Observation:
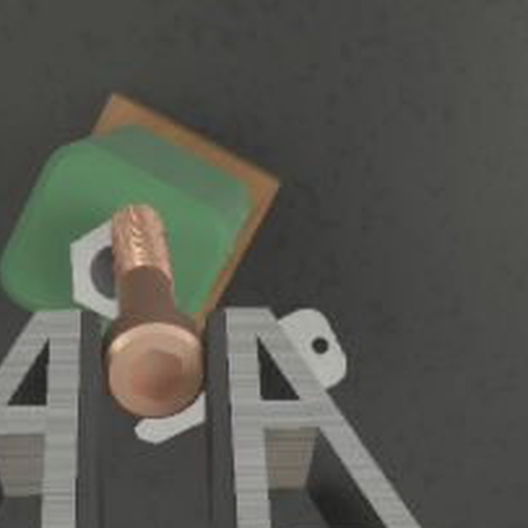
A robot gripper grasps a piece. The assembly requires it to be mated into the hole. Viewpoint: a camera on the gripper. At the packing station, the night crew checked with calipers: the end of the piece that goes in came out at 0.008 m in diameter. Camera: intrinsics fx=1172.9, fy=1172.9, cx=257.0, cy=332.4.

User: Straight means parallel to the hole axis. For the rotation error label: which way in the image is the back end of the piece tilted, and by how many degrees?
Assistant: Right, 11.0°
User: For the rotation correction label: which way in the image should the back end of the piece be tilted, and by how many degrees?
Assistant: Left, 11.0°
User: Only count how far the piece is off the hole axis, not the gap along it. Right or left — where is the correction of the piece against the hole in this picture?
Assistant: Left
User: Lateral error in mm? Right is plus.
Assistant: 4 mm
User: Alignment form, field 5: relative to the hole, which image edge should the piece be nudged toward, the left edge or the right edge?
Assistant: Left edge
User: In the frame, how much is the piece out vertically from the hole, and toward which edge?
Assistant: 8 mm, toward the top edge
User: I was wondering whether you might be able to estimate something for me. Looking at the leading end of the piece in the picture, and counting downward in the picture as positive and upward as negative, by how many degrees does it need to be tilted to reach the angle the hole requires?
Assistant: +11.3°
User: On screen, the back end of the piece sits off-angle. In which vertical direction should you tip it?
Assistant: Up
